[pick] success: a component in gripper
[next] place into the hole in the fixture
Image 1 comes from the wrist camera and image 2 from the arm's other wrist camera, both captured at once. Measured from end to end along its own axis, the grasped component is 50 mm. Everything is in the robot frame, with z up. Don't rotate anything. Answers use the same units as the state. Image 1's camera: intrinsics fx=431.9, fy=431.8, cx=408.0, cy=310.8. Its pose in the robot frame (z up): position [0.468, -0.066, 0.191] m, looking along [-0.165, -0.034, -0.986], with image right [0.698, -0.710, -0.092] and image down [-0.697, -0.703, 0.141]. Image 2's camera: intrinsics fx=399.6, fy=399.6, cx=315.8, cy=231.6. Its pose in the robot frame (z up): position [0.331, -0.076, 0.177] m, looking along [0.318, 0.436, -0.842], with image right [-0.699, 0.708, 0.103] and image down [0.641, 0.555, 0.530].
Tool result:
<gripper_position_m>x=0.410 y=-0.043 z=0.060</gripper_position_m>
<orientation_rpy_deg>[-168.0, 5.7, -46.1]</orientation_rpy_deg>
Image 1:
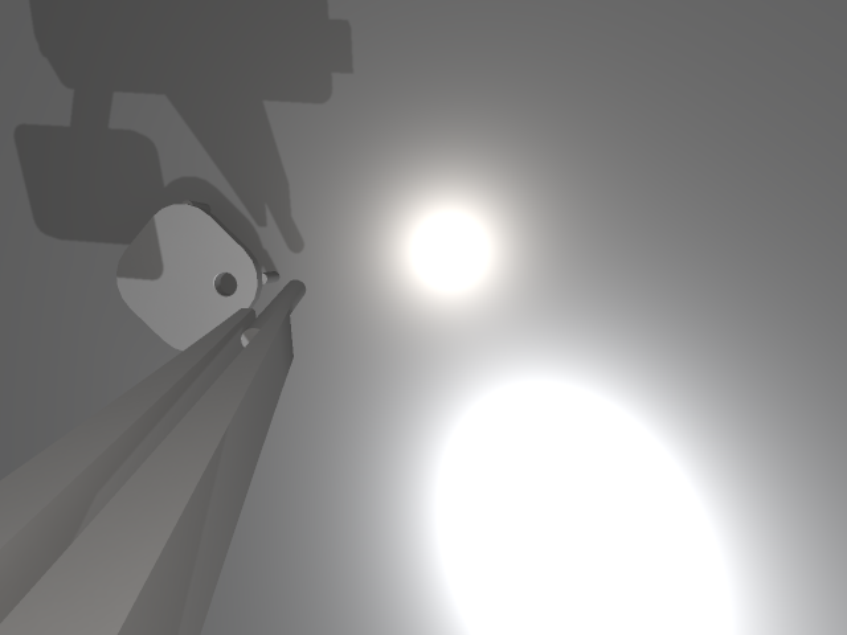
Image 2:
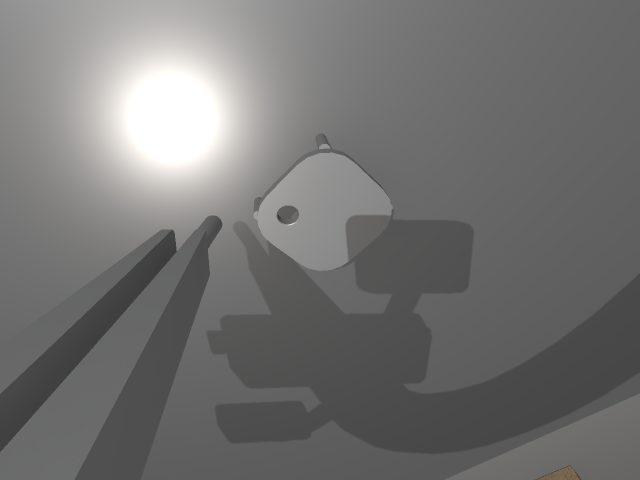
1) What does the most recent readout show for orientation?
[-168.0, 5.7, -46.1]

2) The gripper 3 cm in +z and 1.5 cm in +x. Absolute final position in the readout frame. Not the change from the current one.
x=0.425 y=-0.043 z=0.090
